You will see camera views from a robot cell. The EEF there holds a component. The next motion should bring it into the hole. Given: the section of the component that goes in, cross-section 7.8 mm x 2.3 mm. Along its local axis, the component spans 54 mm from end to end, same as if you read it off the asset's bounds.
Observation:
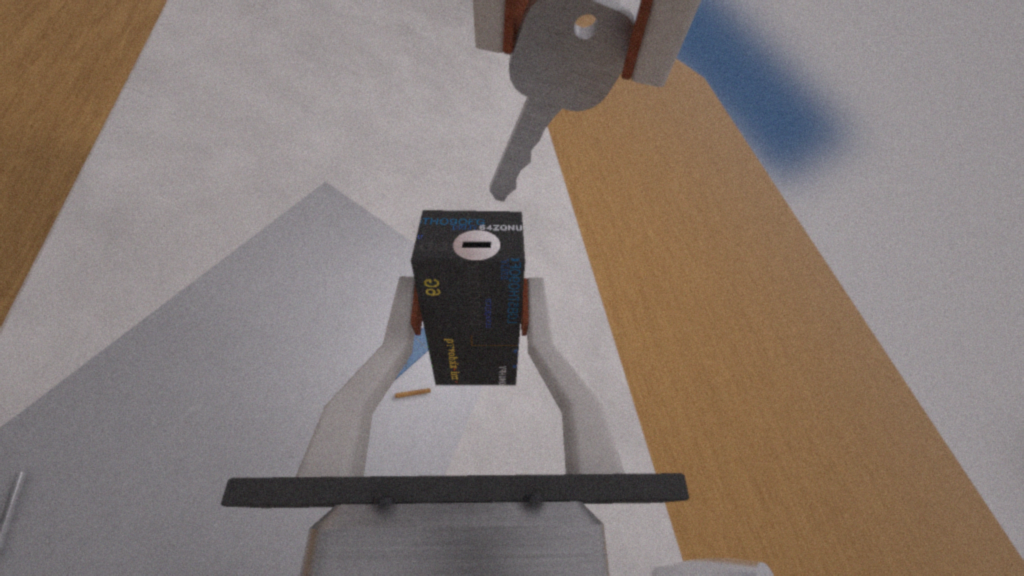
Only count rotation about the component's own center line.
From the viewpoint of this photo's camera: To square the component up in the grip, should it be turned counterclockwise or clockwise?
clockwise
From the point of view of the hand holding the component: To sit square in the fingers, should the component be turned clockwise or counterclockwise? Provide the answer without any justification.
clockwise
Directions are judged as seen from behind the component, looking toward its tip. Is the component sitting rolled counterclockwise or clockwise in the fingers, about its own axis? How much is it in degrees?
19 deg counterclockwise
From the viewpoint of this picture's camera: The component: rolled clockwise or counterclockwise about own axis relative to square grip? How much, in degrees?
19 deg counterclockwise
